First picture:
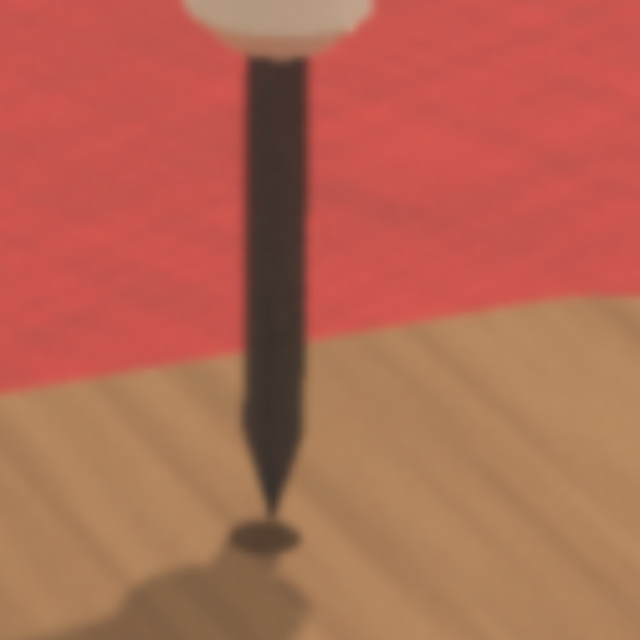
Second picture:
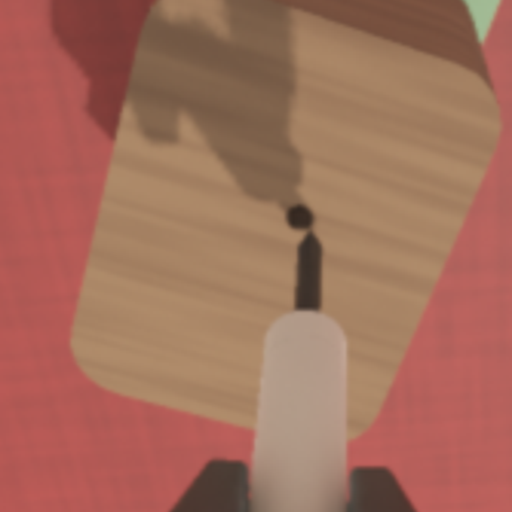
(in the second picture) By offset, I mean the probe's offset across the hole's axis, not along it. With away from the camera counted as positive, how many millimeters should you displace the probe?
-2.0 mm
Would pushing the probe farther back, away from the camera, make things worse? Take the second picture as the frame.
Yes
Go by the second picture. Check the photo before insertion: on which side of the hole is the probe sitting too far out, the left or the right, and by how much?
The right, 1.8 mm
